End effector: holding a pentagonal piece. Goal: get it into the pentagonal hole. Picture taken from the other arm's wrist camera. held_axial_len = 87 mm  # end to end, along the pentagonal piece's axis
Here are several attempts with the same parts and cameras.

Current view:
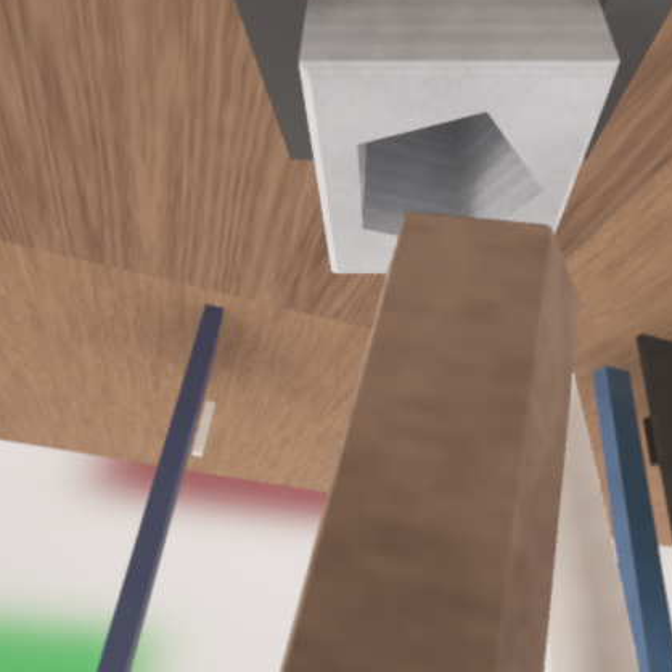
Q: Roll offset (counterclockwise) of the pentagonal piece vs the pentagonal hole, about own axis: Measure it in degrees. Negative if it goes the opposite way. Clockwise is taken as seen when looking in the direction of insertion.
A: -10

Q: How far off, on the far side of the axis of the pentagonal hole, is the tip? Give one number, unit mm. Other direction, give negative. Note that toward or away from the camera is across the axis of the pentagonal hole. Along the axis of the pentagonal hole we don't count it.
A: 0

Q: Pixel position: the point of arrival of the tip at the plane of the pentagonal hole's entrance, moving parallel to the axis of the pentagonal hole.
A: [471, 186]

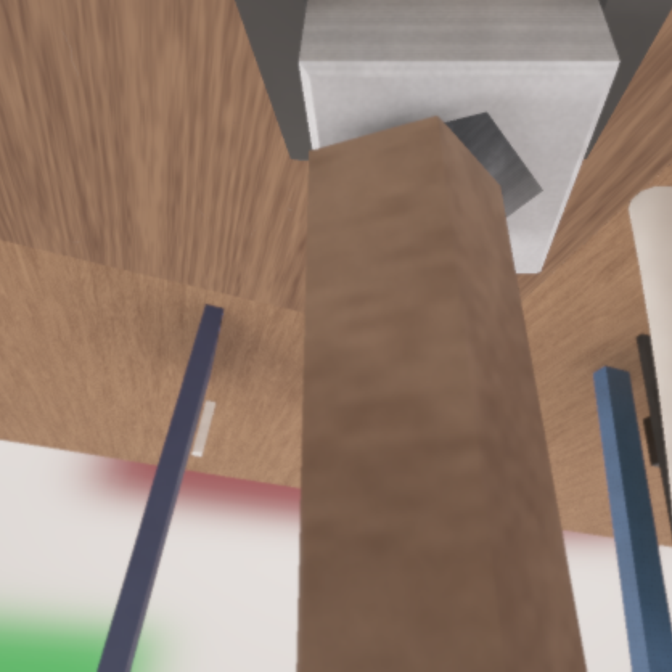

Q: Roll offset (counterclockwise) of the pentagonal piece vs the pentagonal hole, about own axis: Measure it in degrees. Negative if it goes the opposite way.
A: 0

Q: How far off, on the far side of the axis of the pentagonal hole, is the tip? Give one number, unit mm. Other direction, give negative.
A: -4

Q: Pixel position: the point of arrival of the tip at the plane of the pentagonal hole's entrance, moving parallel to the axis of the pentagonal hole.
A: [398, 172]

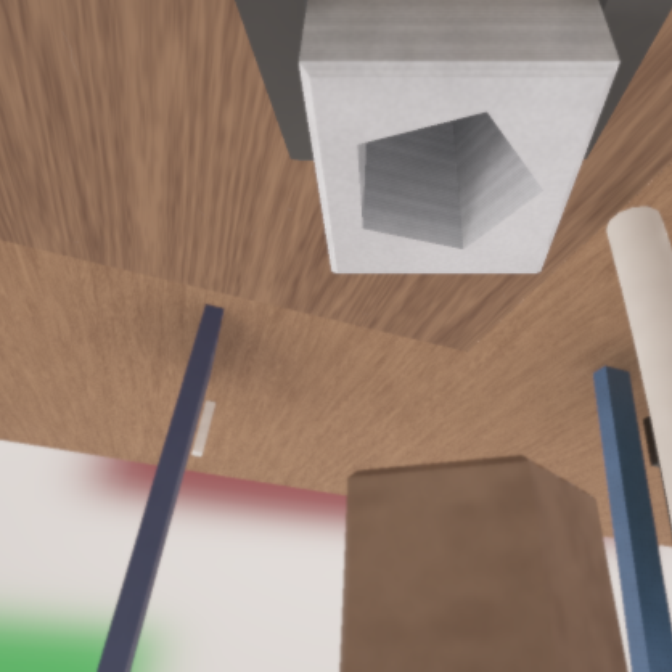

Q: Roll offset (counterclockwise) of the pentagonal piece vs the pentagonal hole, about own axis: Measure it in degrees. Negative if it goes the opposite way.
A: 0

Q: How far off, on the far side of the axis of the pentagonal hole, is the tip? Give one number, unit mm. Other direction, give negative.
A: 0

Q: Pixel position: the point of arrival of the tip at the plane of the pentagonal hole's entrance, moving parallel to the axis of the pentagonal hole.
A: [442, 190]

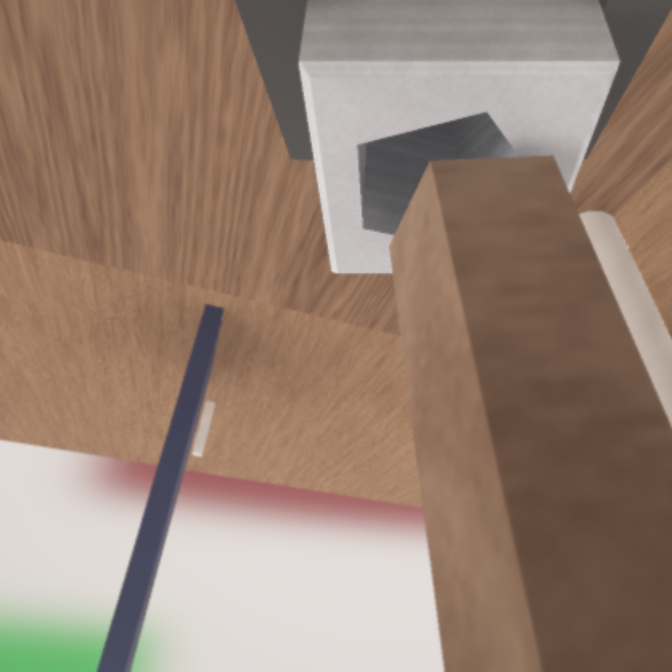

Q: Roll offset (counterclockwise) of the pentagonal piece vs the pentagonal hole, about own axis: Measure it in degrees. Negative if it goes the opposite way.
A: -20

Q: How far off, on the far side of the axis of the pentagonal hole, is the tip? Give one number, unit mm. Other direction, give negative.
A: 4

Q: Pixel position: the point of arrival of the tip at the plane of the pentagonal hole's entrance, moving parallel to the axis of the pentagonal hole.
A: [477, 203]

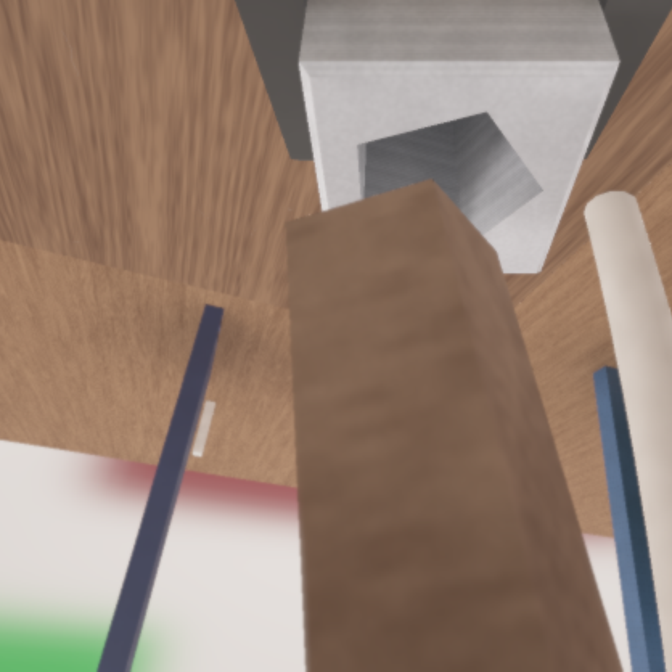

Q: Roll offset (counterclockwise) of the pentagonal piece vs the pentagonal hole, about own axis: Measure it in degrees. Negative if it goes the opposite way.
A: -3

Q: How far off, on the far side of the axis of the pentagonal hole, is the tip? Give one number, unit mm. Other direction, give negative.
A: -5

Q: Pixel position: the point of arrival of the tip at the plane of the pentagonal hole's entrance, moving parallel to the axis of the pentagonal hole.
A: [386, 165]

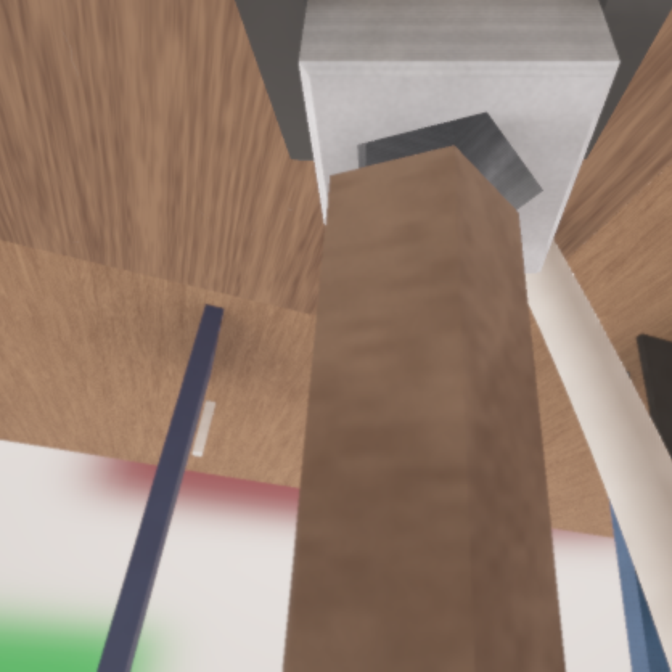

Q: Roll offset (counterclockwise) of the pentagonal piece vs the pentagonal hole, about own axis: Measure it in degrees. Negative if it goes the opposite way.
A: 2

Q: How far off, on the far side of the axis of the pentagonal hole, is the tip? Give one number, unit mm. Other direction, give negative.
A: -1

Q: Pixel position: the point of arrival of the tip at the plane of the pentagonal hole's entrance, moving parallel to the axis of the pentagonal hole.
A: [417, 187]

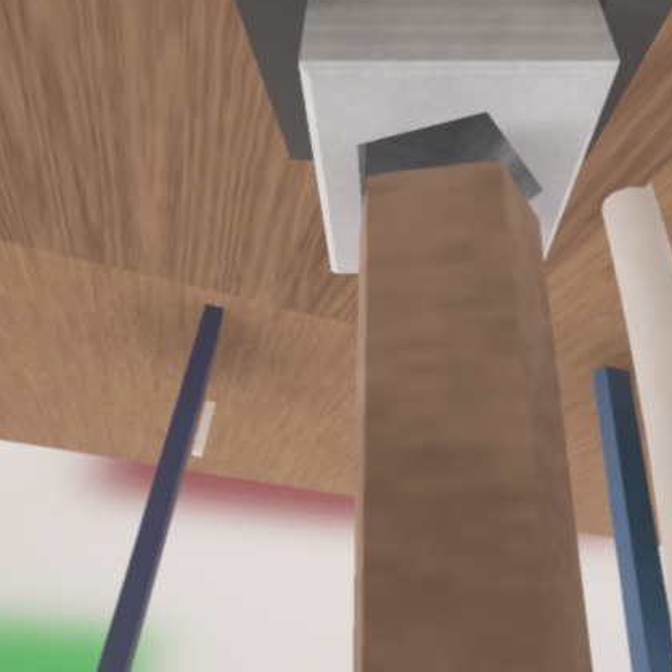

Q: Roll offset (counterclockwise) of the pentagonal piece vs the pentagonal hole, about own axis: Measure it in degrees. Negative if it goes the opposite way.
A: -6

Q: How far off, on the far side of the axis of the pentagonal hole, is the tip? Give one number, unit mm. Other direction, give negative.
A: 0

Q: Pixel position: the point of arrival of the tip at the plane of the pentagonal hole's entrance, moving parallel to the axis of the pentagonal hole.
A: [441, 188]
